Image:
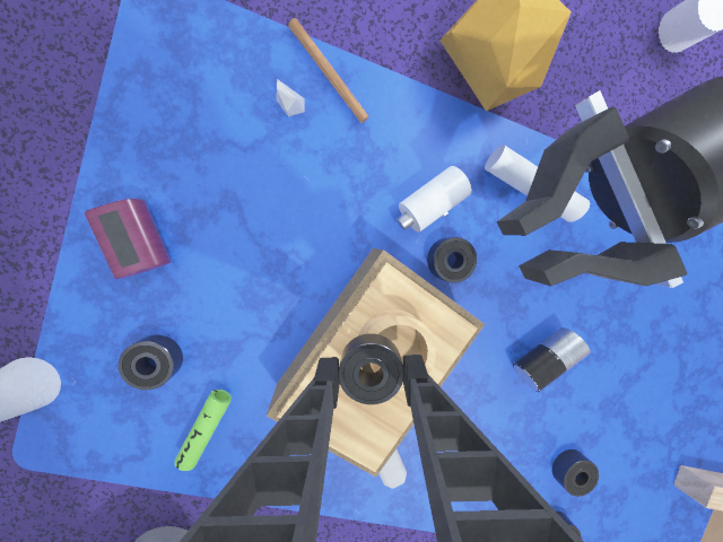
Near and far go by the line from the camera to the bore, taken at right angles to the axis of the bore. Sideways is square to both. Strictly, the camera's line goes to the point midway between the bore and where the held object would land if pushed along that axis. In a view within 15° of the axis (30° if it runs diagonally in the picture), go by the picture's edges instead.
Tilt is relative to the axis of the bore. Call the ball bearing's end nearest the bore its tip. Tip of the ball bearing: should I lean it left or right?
Left.
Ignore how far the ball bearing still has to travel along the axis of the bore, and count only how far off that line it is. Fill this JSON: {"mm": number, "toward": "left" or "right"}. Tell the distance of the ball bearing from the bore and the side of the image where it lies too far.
{"mm": 16.1, "toward": "left"}
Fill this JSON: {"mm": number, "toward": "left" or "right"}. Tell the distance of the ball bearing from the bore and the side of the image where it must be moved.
{"mm": 16.1, "toward": "right"}
